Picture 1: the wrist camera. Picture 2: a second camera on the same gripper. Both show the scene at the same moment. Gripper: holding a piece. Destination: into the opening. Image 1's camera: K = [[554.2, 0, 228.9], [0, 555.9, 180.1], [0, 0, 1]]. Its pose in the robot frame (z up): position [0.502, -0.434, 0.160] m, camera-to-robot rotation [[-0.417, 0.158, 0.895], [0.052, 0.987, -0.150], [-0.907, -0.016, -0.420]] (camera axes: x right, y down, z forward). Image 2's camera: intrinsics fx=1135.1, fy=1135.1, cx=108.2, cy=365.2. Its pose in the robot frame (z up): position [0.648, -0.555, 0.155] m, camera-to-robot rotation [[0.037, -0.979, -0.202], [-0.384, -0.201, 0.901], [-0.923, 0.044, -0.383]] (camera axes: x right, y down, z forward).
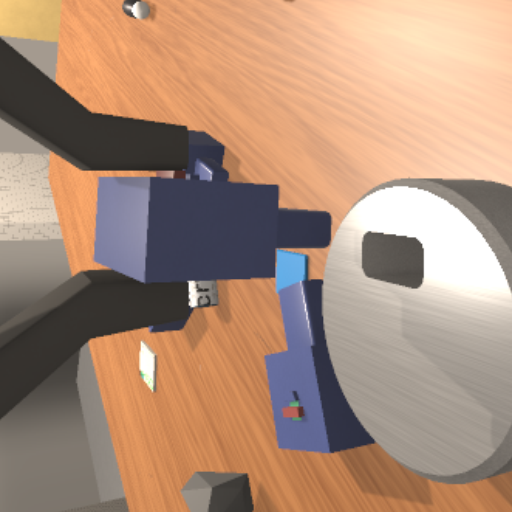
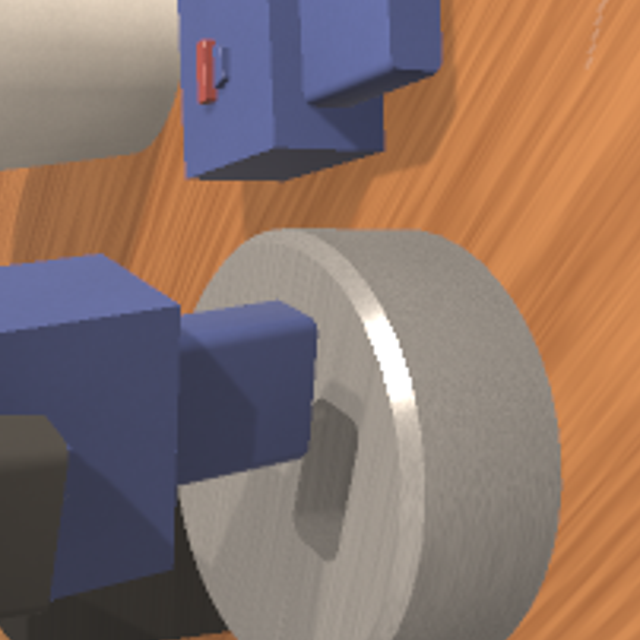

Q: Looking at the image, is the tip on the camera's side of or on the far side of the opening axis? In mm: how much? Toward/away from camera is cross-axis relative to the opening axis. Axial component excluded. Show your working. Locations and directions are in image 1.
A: Image 1: tip at [308, 227], opening at [390, 258]
Image 2: tip at [293, 379], opening at [324, 480]
Let g be the gap along the axis, d the offset away from image 1's camera, and s the offset downward in image 1
s ≈ -8.2 mm
In image 1 it looks 19.2 mm out along the axis: 0.76 g + 0.65 d + 0.03 s = 19.2
In image 2 it looks 2.1 mm out along the axis: 0.84 g - 0.2 d + 0.5 s = 2.1
Solving: g = 11.3 mm, d = 16.7 mm
=> 16.7 mm to the far side
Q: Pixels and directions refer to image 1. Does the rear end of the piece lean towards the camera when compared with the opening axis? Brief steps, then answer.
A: If it were straight, the piece would be seen about 57° from end-on
It's seen about 51° from end-on
Its rear end leans 57 - 51 = 6° towards the camera, so its tip points away from the camera
=> yes
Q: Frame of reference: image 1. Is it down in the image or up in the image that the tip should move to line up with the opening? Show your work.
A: Tip at [308, 227], opening at [390, 258]
Gap along the axis ≈ 11.4 mm
Pushed straight in, it lands at [345, 226]
Its miss has a component of 33.6 px up in the image
Scale that way ≈ 4.11 px/mm
Offset = 33.6 / 4.11 = 8.2 mm
=> down
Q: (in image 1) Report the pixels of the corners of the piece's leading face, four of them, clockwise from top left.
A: [288, 209], [332, 212], [330, 247], [286, 240]
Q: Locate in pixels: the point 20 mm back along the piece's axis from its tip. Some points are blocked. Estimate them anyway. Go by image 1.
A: [240, 226]
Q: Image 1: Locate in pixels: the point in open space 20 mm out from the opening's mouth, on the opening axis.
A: [318, 262]
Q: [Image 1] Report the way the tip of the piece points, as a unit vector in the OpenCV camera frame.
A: [0.86, 0.06, 0.51]
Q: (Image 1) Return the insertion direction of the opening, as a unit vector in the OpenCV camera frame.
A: [0.91, 0.02, 0.42]
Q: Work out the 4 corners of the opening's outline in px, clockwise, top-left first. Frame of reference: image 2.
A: [314, 391], [362, 425], [334, 570], [290, 529]
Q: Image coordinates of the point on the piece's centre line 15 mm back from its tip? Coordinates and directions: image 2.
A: [181, 400]
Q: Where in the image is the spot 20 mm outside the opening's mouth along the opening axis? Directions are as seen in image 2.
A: [188, 493]
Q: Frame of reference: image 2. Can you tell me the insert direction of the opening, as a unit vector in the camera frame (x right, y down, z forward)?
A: [0.92, -0.04, 0.38]
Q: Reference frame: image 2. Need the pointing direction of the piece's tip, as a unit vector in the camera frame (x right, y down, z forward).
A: [0.91, -0.16, 0.38]
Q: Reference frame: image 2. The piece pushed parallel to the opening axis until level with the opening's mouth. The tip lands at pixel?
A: [374, 374]
